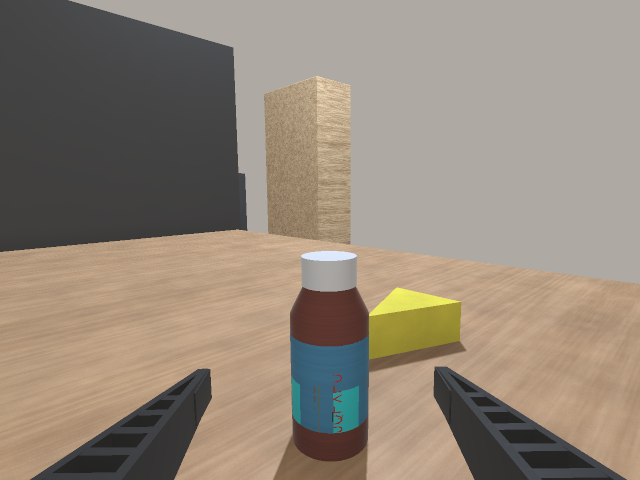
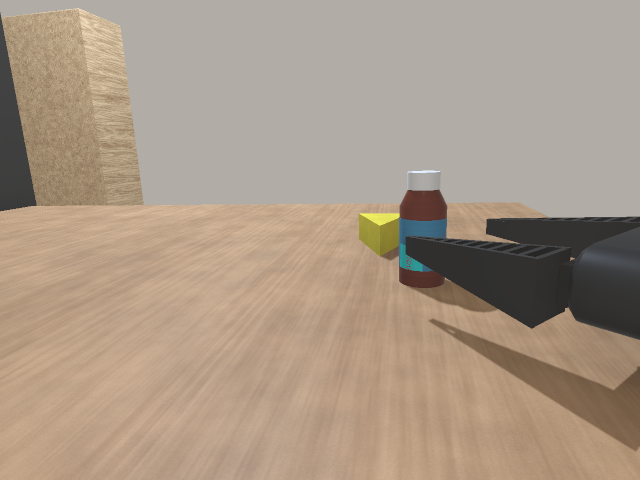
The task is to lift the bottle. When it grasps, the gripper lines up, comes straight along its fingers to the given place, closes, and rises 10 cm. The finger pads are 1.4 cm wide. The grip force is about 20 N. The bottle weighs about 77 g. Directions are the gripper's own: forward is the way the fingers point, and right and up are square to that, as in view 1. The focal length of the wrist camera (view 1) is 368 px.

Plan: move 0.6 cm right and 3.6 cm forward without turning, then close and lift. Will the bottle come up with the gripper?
Yes.
